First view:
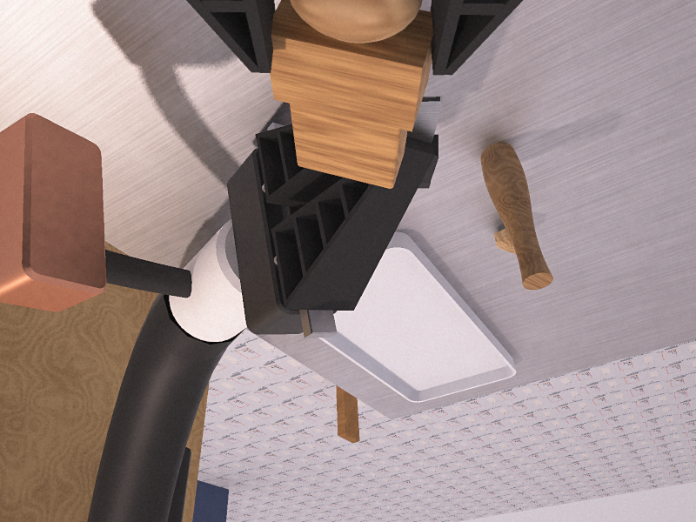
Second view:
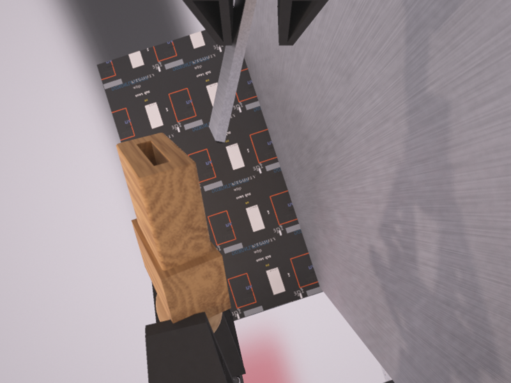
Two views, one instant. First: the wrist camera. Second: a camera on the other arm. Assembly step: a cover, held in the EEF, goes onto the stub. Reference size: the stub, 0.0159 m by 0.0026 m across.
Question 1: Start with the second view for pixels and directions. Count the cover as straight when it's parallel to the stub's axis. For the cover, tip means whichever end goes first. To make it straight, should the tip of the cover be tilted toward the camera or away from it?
The tip should be tilted 6° away from the camera.

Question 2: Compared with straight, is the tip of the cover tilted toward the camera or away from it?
The tip is tilted 6° toward the camera.

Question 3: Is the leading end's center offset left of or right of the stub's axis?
Left

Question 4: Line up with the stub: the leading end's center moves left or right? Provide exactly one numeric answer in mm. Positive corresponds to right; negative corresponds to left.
15.4

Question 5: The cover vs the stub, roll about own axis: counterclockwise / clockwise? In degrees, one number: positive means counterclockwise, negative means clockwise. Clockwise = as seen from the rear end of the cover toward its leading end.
-16

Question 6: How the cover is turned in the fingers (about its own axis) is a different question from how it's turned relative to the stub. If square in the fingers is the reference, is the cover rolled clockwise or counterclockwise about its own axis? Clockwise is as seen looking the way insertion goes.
Clockwise

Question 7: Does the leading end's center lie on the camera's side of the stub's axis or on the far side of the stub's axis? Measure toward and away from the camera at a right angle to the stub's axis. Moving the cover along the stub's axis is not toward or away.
Camera's side

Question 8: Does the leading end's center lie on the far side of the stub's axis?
No

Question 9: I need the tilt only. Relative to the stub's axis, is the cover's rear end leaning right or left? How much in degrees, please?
Right, 20°

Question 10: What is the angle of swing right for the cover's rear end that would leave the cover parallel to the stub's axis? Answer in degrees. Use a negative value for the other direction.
-20

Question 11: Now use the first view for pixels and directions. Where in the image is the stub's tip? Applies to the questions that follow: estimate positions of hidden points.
[413, 99]

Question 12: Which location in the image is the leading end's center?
[351, 159]

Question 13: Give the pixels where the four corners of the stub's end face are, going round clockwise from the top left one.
[386, 98], [440, 96], [440, 101], [386, 102]

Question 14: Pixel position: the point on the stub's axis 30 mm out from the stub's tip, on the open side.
[421, 42]

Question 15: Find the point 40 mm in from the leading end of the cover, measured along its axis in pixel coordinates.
[352, 33]

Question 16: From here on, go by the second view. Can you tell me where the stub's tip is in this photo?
[215, 136]

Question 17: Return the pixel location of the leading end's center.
[152, 152]

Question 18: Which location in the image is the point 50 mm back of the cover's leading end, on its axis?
[188, 304]

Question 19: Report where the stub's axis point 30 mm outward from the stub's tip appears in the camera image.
[196, 226]

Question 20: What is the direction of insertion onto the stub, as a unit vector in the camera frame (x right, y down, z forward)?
[0.24, -0.91, -0.34]

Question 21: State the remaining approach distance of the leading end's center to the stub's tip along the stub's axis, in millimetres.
2.8 mm

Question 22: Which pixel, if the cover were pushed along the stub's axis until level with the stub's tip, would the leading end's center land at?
[154, 141]

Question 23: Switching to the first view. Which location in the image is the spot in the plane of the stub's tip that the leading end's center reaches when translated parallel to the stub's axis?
[351, 162]
